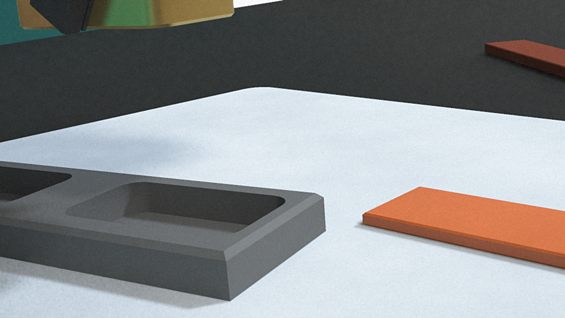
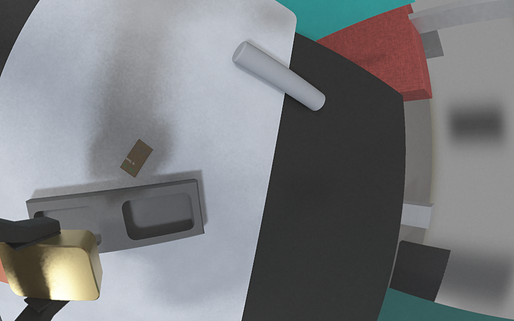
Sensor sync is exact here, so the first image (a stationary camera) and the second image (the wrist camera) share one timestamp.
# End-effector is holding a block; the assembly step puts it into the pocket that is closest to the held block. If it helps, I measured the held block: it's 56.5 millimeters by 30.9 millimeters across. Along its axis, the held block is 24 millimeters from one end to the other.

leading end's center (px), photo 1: [125, 22]
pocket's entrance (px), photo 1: [173, 205]
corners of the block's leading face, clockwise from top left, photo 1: [16, 29], [99, 17], [239, 15], [157, 28]
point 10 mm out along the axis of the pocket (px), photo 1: [169, 171]
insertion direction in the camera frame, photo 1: [0.08, 0.96, 0.26]
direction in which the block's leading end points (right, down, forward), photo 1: [0.08, 0.96, 0.26]
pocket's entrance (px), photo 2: [66, 229]
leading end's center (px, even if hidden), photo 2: [56, 254]
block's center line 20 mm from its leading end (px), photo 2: [46, 270]
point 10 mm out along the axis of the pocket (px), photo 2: [62, 233]
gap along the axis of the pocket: 51 mm
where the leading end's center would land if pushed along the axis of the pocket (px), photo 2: [74, 227]
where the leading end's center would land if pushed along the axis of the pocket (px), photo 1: [148, 204]
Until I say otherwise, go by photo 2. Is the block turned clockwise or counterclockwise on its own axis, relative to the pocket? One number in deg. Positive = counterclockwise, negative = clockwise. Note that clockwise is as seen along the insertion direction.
-6
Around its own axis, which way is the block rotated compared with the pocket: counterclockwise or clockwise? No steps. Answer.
clockwise
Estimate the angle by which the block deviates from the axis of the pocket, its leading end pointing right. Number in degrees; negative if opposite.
0
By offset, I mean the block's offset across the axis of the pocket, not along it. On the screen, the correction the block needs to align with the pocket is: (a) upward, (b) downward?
(b) downward
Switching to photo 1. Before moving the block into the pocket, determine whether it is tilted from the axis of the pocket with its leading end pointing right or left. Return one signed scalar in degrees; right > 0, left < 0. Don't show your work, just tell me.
0
